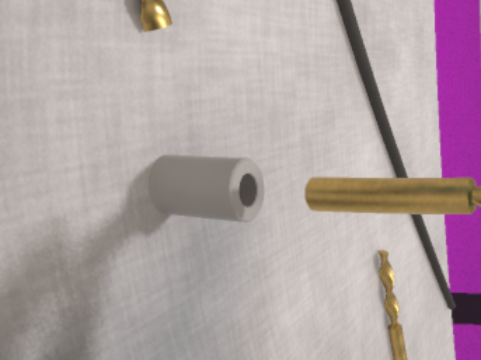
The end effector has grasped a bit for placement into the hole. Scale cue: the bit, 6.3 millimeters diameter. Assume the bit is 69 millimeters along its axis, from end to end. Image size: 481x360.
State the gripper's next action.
It's lined up and straight, so slide it straight in.
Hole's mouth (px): x=248, y=190
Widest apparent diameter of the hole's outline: 34 px
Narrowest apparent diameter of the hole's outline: 18 px
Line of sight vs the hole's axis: 57°
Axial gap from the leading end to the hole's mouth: 13.8 mm
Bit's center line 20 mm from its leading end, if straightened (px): x=414, y=196
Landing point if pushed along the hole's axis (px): x=248, y=190
